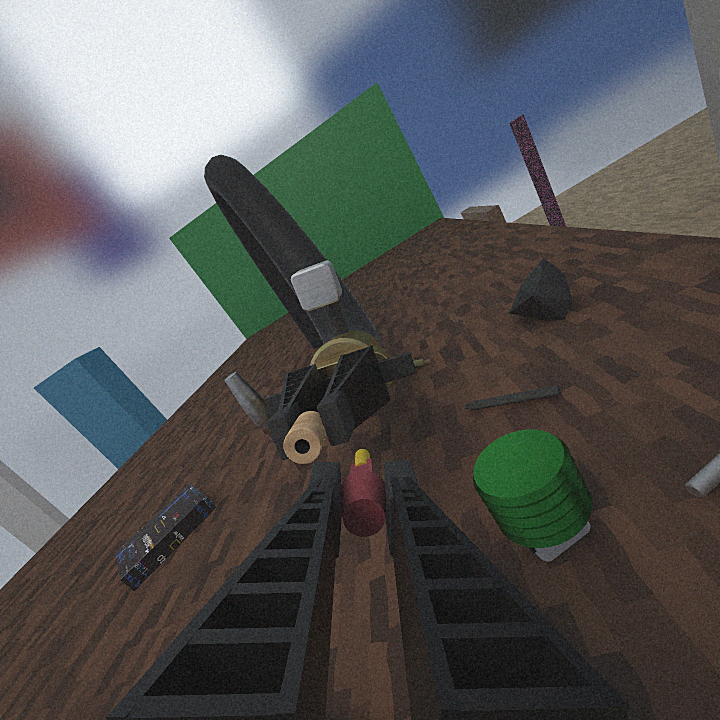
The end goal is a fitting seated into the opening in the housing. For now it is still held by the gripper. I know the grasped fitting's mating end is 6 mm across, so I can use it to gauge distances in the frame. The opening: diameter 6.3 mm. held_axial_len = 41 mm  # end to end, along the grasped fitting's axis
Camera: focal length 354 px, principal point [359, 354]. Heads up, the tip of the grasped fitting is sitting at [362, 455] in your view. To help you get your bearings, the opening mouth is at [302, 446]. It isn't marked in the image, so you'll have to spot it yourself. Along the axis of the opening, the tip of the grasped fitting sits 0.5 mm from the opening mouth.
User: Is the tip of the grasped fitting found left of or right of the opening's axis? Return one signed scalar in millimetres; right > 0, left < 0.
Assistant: 25
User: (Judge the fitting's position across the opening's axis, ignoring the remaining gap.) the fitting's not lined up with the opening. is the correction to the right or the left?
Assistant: to the left
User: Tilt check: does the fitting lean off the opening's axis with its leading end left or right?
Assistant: Left
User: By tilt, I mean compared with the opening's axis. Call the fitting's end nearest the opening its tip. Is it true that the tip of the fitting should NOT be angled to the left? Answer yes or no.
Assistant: yes
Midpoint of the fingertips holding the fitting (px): [362, 487]
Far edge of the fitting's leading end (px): [360, 461]
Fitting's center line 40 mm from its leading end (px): [363, 515]
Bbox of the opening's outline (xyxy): [294, 439, 309, 453]
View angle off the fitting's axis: 27°
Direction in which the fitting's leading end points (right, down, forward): [0.00, -0.19, 0.98]
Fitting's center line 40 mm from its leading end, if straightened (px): [359, 510]
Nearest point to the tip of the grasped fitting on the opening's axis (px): [301, 447]
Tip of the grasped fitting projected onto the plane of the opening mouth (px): [362, 454]
